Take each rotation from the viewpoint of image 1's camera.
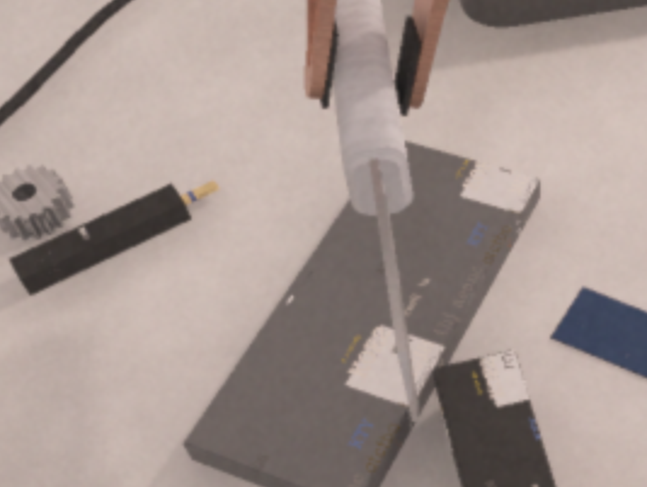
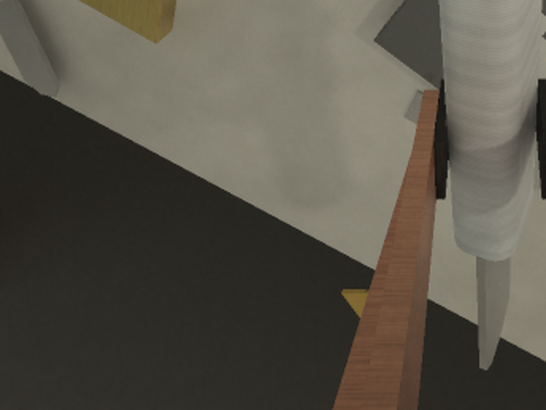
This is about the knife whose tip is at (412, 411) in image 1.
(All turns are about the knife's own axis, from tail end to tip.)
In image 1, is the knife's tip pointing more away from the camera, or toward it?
Toward
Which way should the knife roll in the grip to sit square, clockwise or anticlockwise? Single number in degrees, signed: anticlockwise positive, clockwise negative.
-18
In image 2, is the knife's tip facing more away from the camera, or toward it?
Away
